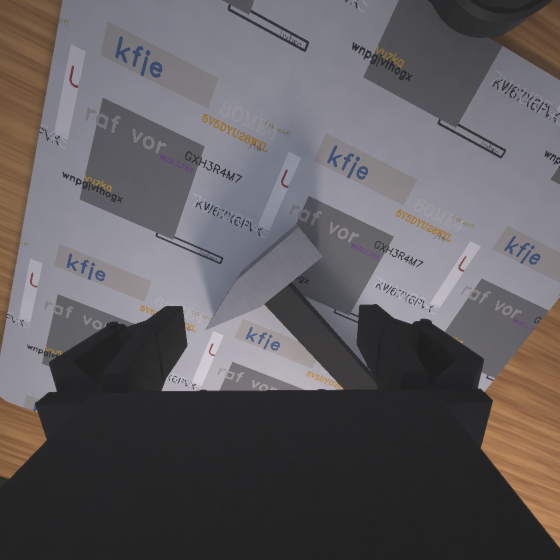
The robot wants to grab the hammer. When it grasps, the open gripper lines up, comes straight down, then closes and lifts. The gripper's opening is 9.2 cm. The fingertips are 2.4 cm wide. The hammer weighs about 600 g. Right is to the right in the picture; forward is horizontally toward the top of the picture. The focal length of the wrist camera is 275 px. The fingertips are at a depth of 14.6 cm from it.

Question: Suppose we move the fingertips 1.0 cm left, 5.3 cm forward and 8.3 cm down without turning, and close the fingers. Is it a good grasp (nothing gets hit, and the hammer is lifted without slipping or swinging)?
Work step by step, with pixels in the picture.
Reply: Open fingertips: (202, 215) and (322, 214)
Their height above the table: 1.2 cm
Way in: clear.
The fingers overlap it by 1.6 cm from their tips.
They only catch its edge, so the first finger pushes it aside.
Answer: No

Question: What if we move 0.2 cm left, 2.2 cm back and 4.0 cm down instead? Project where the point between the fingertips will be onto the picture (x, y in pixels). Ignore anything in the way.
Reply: (271, 328)

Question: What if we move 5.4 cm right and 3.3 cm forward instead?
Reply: (379, 266)
